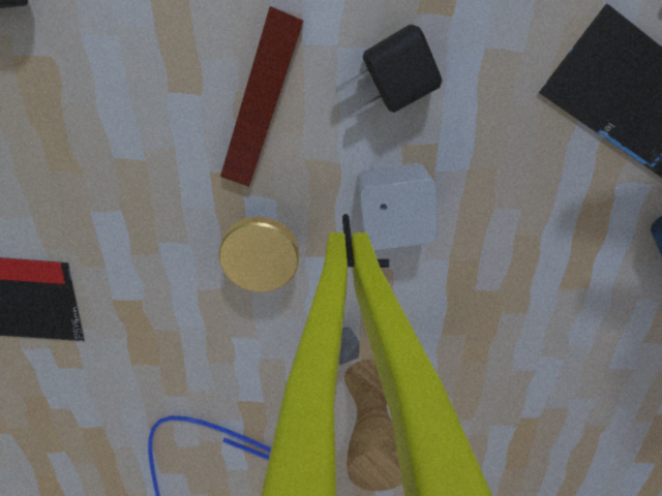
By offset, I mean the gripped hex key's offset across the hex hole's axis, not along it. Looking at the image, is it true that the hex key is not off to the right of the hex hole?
Yes
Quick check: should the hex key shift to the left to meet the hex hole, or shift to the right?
It should shift to the right.
